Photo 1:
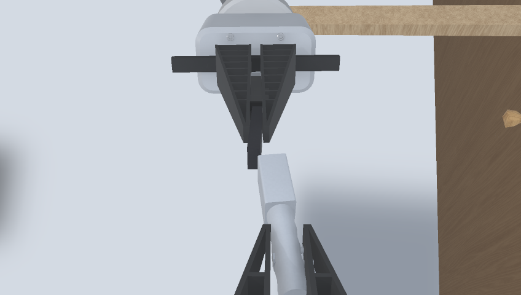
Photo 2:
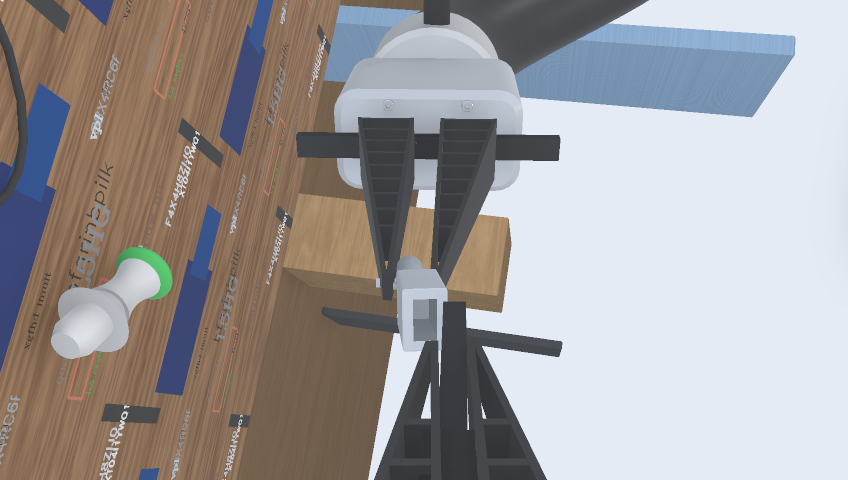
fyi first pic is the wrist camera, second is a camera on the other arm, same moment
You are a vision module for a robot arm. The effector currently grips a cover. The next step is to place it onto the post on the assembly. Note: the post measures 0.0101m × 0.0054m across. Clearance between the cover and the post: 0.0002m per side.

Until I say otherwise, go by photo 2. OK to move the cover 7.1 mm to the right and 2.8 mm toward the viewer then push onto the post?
No. Swing the cover's tail end 7.1 degrees to the right and 18.3 degrees toward the viewer, pivoting on its leading end. Then make that move, and slide it straight on.
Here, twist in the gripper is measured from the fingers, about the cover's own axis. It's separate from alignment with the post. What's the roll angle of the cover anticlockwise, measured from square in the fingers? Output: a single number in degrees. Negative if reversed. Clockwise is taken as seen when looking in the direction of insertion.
-1.2
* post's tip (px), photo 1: (253, 158)
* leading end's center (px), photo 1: (271, 167)
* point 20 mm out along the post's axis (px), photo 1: (251, 183)
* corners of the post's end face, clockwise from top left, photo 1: (247, 147), (260, 147), (260, 169), (247, 169)
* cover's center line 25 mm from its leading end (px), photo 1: (280, 217)
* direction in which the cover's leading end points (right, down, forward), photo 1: [-0.12, -0.69, 0.72]
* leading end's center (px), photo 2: (425, 320)
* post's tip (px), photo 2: (454, 319)
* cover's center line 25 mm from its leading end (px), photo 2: (416, 296)
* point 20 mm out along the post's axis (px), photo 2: (454, 278)
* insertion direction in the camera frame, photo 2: [-0.04, 0.45, -0.89]
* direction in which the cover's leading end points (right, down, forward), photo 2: [0.10, 0.16, -0.98]
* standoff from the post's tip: 3.2 mm
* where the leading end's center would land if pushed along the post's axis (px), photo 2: (424, 327)
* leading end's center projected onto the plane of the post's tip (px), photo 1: (271, 164)
